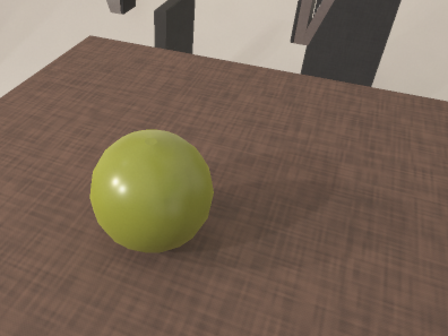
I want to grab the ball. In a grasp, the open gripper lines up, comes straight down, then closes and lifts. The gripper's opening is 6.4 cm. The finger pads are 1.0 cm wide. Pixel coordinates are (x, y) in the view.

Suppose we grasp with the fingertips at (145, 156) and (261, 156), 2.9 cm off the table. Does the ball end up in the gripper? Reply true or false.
false
